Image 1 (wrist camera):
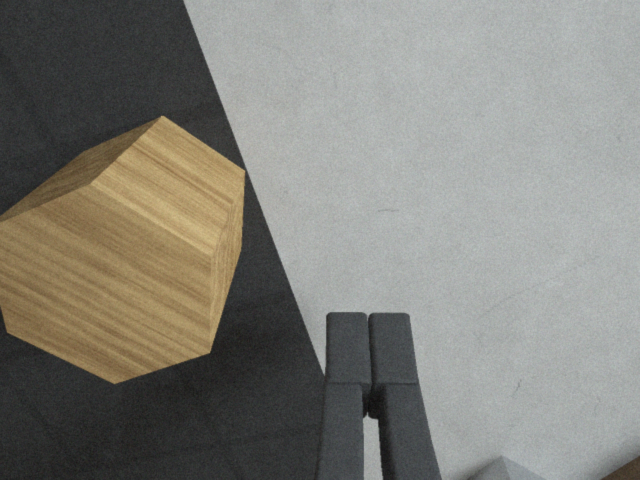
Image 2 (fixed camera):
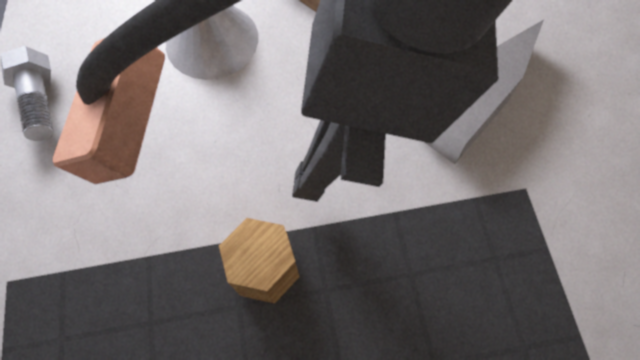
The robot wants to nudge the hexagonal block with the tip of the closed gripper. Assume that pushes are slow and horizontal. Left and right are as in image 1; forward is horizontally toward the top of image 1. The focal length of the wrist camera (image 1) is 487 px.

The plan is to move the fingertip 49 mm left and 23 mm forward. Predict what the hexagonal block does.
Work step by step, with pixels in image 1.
The push goes from (365, 333) to (149, 251).
In image 1, it goes mostly left.
The center of mass is at (140, 242). Projected to the push's height, it's at (135, 249).
The push's line passes through the center of mass.
Pushing left, through the center of mass, slides it with almost no turn.
Answer: It slides along with almost no turn.

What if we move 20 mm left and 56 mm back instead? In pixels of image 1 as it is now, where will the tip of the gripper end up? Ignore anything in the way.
(291, 475)

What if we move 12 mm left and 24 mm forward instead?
(317, 247)

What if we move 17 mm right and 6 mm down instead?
(431, 318)

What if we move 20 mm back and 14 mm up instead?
(365, 436)
